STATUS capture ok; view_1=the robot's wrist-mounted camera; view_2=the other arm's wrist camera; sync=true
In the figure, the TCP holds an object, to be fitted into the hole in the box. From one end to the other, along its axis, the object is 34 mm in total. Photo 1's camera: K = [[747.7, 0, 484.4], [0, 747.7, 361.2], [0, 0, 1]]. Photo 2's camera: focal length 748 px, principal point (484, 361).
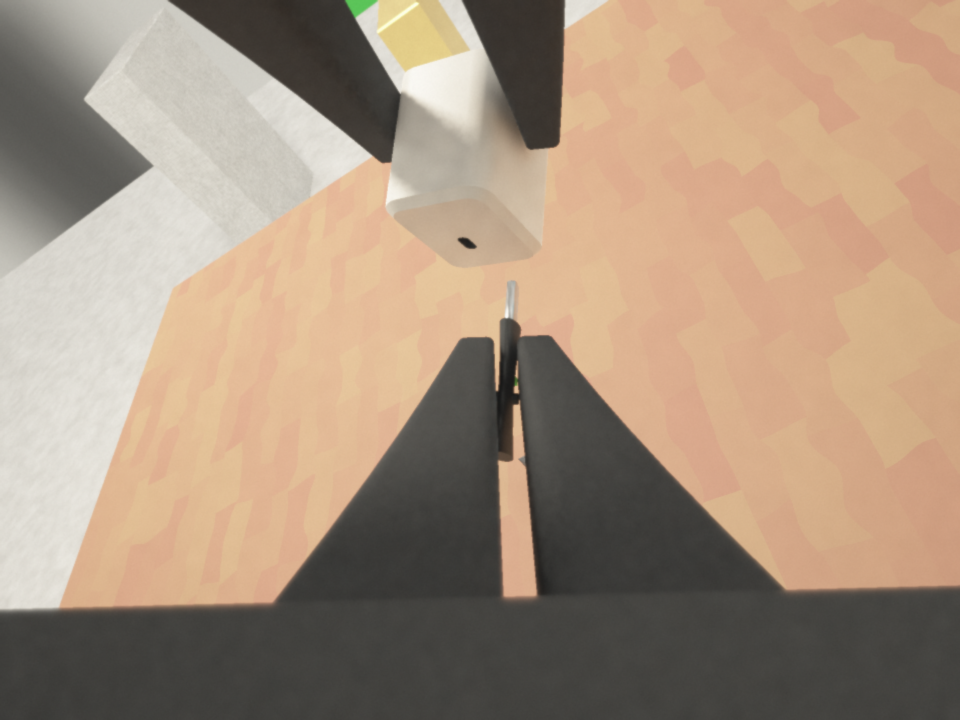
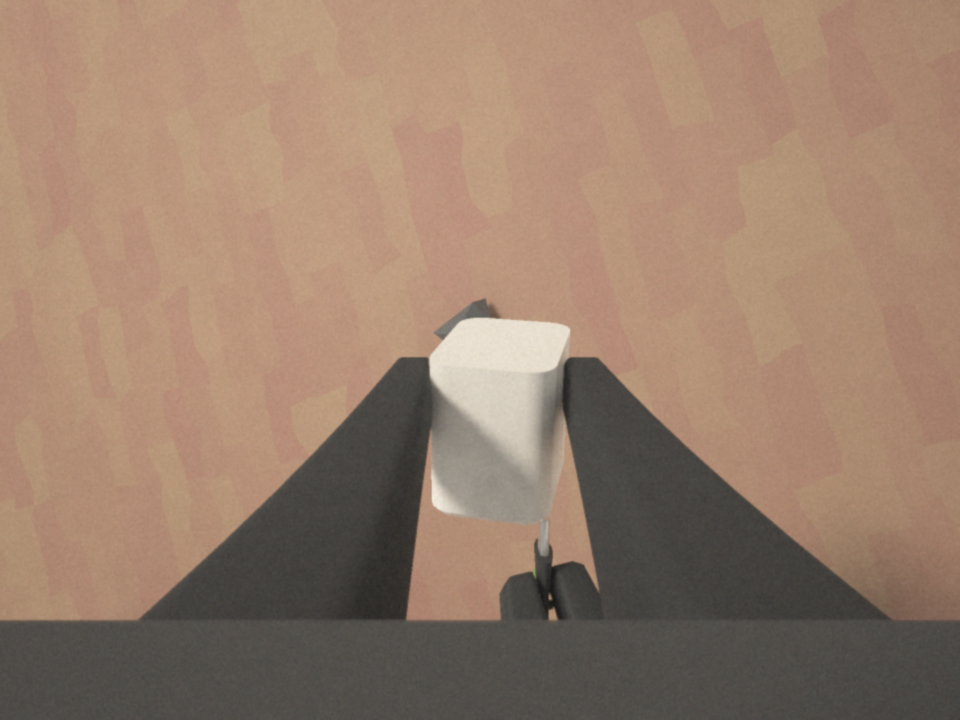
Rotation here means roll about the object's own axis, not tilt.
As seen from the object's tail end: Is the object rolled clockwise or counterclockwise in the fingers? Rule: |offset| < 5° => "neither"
counterclockwise
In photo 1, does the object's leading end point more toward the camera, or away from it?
away
